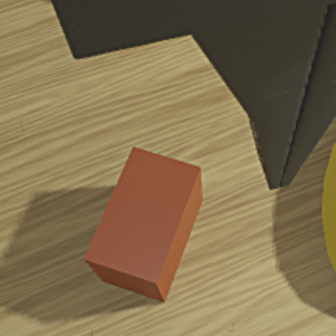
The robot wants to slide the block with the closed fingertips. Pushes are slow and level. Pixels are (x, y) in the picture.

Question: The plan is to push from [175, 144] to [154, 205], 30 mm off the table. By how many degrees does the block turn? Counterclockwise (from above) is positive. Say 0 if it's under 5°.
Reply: 0
